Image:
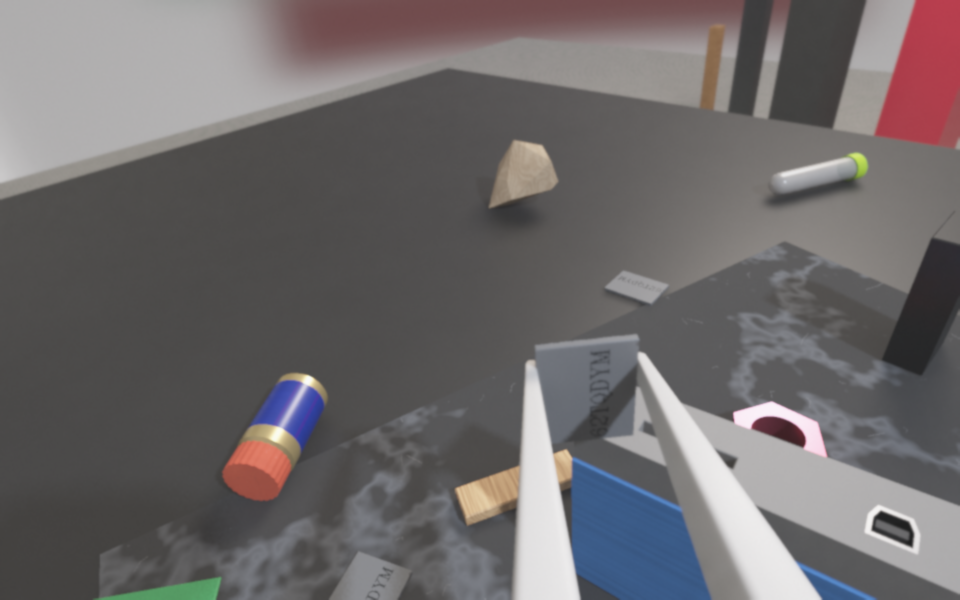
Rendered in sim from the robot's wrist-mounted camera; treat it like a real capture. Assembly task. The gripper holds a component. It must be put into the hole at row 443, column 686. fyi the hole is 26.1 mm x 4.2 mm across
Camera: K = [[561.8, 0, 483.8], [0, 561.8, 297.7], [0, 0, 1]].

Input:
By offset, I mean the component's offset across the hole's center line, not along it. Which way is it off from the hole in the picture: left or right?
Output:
Left
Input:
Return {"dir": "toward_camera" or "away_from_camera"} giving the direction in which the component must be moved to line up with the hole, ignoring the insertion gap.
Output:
{"dir": "away_from_camera"}
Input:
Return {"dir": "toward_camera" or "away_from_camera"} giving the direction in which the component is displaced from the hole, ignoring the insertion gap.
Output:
{"dir": "toward_camera"}
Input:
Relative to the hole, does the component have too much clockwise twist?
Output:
No.
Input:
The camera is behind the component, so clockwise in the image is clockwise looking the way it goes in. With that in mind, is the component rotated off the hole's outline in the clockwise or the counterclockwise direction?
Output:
It's rotated off in the counterclockwise direction.
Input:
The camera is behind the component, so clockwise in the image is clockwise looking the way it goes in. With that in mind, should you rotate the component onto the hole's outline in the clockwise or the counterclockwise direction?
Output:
Rotate it in the clockwise direction.
